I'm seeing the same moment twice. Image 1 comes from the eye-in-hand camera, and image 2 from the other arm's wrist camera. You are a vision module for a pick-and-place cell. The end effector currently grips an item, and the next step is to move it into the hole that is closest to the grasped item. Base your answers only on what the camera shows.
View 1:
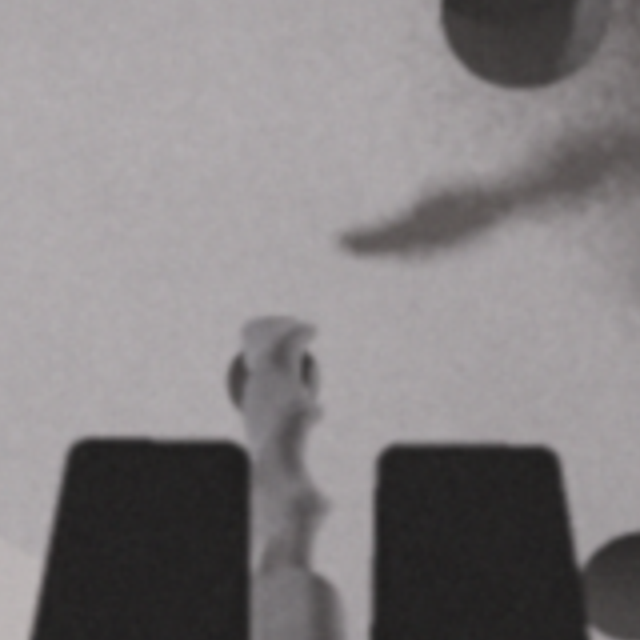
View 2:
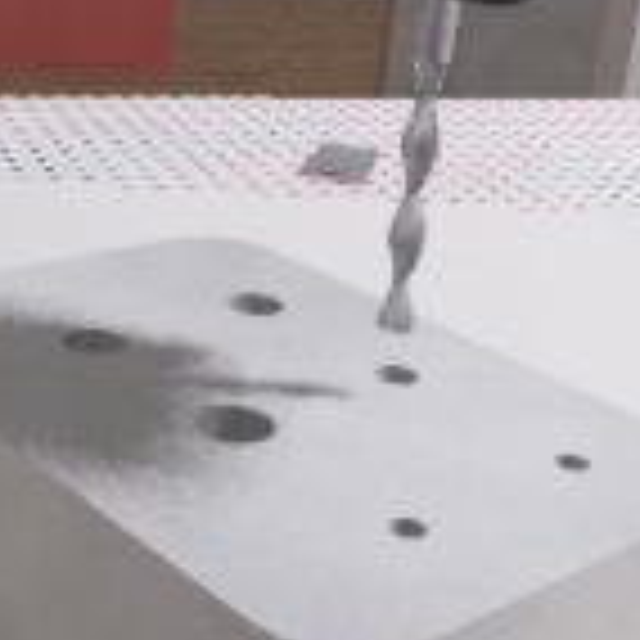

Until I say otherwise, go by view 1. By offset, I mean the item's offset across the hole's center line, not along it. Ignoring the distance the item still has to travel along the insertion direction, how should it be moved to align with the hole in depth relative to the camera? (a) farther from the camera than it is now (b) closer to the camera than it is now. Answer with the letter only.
a
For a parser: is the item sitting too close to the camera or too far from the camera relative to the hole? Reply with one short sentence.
It is too close to the camera.
